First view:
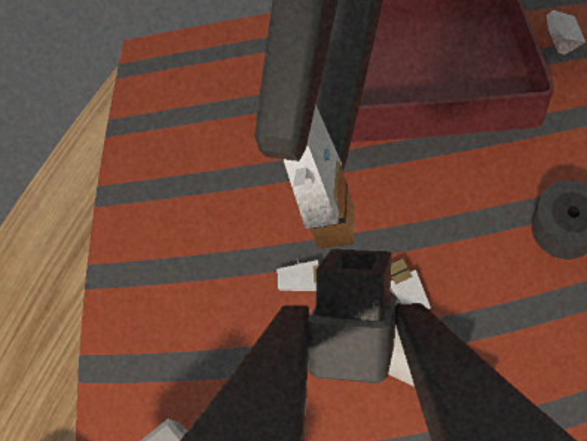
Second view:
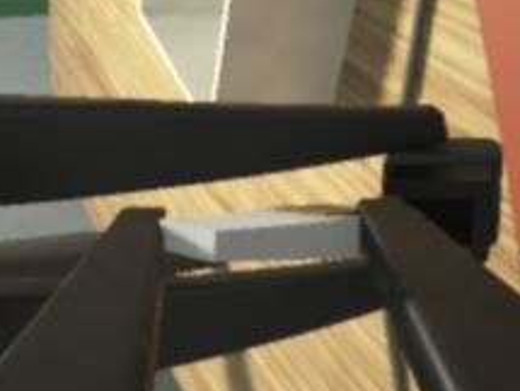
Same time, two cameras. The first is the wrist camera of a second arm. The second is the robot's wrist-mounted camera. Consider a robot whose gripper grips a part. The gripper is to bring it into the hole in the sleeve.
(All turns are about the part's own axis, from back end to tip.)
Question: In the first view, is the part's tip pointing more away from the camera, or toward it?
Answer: away
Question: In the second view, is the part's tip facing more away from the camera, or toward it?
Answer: away
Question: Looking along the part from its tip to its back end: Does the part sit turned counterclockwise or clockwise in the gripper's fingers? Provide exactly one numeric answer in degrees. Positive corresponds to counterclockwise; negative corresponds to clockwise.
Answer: 7
